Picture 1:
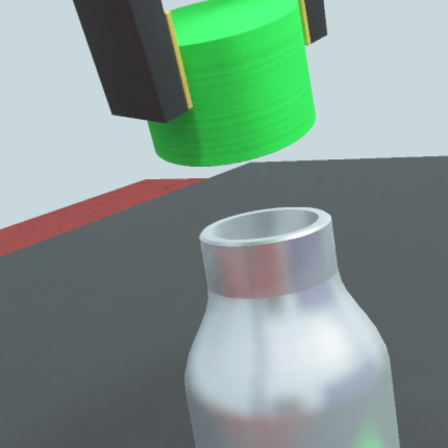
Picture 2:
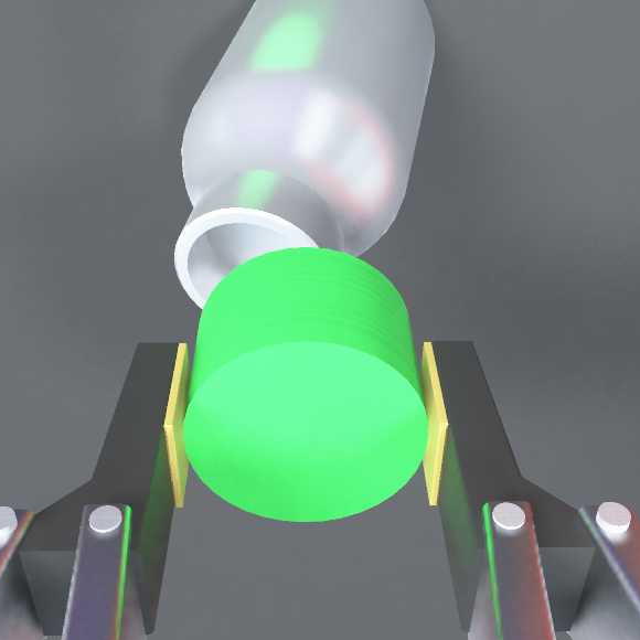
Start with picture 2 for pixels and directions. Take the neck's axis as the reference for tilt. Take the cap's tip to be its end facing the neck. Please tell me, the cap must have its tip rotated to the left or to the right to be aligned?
To the right.
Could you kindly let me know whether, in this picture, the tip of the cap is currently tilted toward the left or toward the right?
The tip is tilted toward the left.
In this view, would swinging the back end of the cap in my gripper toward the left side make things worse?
No
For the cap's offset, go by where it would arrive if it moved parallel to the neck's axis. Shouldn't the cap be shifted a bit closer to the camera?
No
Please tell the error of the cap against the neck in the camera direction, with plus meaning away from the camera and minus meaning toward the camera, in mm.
-20 mm
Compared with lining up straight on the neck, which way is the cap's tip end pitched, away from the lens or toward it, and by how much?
Away from the lens, 11°
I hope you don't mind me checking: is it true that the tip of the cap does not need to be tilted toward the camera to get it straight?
No
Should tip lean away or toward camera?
toward
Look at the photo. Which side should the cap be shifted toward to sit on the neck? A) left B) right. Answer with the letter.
A
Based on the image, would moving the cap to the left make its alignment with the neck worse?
No
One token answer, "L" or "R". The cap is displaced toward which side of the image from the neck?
R
